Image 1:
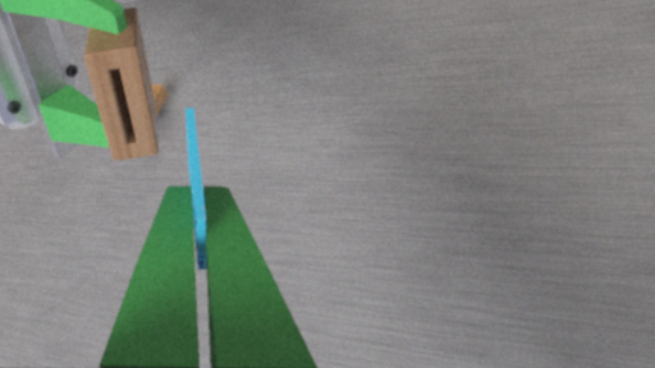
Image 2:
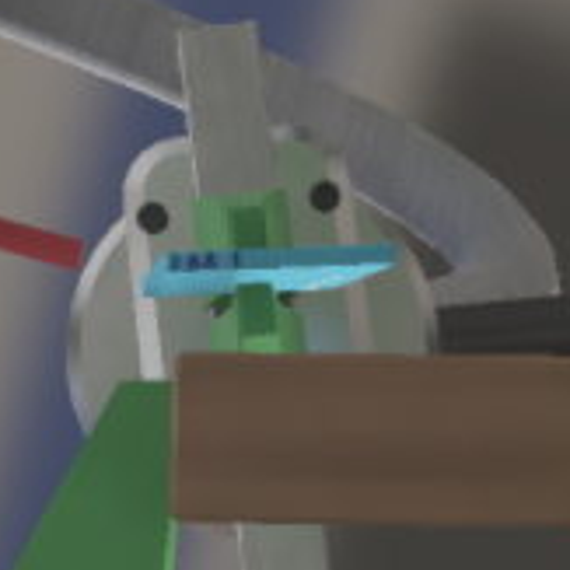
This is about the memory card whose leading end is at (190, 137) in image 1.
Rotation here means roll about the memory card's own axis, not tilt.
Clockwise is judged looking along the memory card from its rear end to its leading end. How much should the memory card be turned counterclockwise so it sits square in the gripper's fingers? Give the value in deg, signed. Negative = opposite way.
-4
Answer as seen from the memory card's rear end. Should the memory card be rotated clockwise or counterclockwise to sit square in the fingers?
clockwise
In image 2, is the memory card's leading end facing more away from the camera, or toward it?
toward
